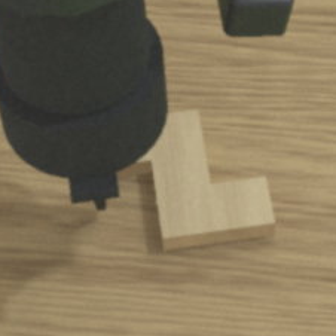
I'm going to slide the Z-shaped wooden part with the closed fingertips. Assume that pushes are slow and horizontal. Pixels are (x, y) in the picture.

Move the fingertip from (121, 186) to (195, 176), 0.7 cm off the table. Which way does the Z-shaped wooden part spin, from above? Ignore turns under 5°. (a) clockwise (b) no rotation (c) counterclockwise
b
